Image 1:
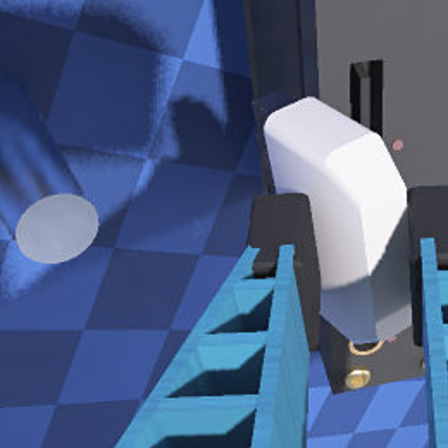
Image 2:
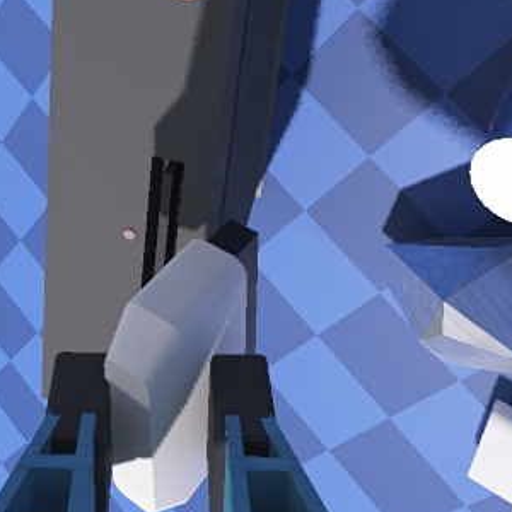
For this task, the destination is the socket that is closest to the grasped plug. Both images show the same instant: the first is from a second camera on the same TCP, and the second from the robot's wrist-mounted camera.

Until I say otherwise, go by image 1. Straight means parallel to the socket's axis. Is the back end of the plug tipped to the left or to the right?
right

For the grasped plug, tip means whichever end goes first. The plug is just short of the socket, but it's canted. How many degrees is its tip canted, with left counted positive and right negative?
+23°

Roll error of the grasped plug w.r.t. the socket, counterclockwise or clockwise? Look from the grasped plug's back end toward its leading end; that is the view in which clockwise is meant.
counterclockwise

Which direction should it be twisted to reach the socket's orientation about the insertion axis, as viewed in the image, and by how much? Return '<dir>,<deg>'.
clockwise,4

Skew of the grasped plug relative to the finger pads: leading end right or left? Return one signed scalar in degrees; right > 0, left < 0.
-37

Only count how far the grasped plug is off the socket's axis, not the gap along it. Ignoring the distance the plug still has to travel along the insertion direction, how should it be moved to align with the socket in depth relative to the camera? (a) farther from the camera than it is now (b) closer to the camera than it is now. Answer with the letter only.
a

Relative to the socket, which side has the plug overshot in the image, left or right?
Left

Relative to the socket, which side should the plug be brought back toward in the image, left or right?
Right

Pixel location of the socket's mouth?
(366, 148)

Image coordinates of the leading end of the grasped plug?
(284, 186)

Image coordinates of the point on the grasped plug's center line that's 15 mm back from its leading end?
(336, 226)

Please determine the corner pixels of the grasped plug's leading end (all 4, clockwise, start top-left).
(250, 101), (280, 88), (312, 258), (287, 272)

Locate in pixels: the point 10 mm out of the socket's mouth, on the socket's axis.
(382, 181)

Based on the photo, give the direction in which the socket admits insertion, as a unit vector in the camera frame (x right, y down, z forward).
[-0.26, -0.66, 0.71]

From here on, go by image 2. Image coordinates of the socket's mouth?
(160, 241)

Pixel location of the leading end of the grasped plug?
(243, 306)

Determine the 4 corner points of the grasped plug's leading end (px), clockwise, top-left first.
(230, 217), (259, 231), (255, 387), (228, 371)

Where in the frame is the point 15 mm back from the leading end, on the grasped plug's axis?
(187, 371)

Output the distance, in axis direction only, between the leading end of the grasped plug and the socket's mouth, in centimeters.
0.87

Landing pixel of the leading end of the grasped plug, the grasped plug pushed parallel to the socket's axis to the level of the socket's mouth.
(252, 269)

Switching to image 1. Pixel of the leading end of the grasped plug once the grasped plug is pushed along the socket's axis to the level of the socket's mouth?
(274, 157)
